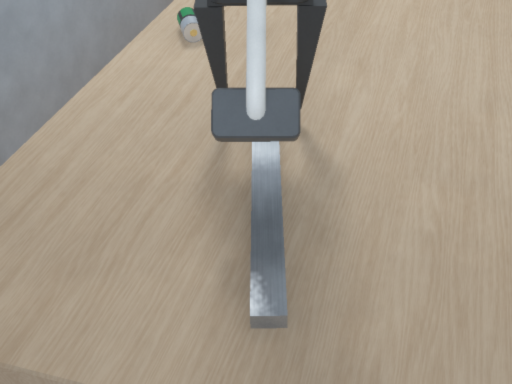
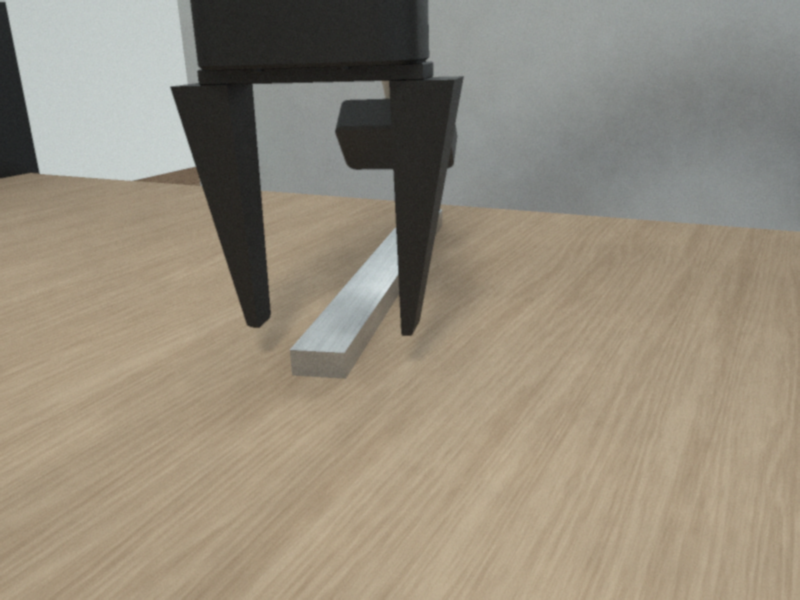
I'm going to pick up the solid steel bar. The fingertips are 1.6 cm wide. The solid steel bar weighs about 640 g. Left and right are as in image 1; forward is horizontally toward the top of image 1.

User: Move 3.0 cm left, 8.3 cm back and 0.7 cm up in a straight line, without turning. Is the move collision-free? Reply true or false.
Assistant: true
